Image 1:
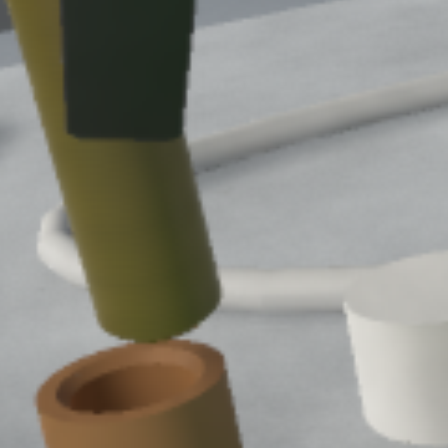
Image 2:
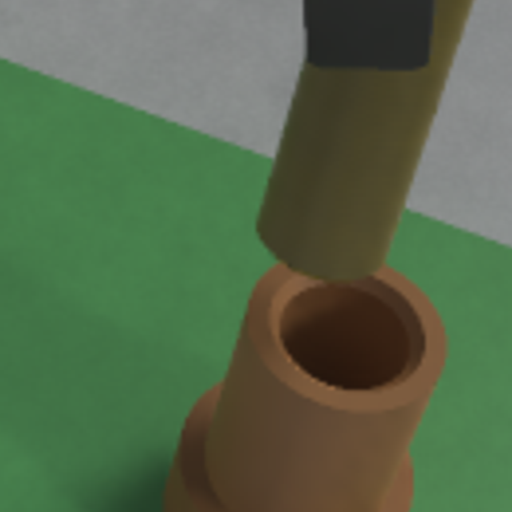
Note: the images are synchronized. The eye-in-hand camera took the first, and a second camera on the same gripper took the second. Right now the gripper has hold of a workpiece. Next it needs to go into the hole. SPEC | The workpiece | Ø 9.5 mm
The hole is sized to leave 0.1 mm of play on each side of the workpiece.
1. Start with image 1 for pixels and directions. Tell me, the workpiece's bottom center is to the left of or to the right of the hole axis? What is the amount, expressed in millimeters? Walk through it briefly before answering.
Bottom at [161, 311], hole at [129, 379]
Gap along the axis ≈ 5.6 mm
Pushed straight in, it lands at [176, 380]
Its miss has a component of 44.8 px to the right
Scale that way ≈ 13.27 px/mm
Offset = 44.8 / 13.27 = 3.4 mm
Answer: right, 3.4 mm
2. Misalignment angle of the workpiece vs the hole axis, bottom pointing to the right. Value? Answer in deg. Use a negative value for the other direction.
2
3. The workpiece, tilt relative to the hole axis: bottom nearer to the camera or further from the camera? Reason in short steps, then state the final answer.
If it were straight, the workpiece would be seen about 70° from end-on
It's seen about 57° from end-on
Its top leans 70 - 57 = 13° nearer to the camera, so its bottom points further from the camera
Answer: further
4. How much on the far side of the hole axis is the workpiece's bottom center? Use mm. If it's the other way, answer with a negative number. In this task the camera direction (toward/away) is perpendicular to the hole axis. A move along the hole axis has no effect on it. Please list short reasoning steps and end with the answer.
Image 1: bottom at [161, 311], hole at [129, 379]
Image 2: bottom at [318, 247], hole at [348, 327]
Let g be the gap along the axis, d the offset away from image 1's camera, and s the offset to the right in image 1
s ≈ 3.4 mm
In image 1 it looks 4.4 mm out along the axis: 0.93 g + 0.38 d - 0.01 s = 4.4
In image 2 it looks 4.5 mm out along the axis: 0.68 g - 0.7 d - 0.23 s = 4.5
Solving: g = 5.6 mm, d = -2.1 mm
Answer: -2.1
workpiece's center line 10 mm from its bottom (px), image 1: [131, 195]
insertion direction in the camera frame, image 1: [0.20, 0.95, 0.24]
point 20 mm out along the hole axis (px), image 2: [422, 127]
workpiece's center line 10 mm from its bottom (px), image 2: [356, 127]
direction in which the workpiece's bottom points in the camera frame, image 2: [-0.27, 0.85, 0.45]
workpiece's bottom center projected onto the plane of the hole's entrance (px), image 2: [301, 299]
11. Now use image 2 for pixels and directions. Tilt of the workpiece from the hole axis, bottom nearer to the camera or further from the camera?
nearer
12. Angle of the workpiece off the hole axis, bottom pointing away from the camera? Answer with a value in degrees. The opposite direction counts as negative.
-13
